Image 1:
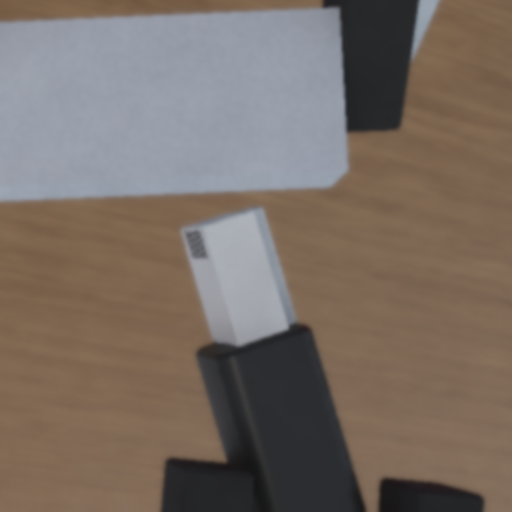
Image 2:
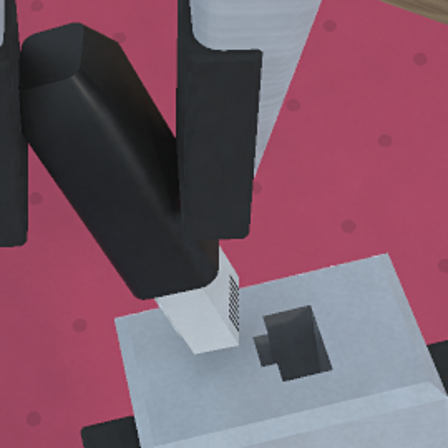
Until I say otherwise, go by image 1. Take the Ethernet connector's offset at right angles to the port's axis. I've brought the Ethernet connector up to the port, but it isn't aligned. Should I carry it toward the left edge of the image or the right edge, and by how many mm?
The left edge, 9.9 mm

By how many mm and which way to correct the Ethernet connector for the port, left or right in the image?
9.9 mm left

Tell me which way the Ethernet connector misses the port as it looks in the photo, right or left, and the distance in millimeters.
Right, 9.9 millimeters

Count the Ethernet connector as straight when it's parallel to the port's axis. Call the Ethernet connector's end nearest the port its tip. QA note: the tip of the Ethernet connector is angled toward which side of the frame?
Left

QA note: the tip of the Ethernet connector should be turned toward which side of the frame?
Right

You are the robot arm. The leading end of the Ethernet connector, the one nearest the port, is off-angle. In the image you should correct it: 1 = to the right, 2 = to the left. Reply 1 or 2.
1

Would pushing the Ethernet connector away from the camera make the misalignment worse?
Yes

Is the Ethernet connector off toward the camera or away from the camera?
away from the camera

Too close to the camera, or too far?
Too far.
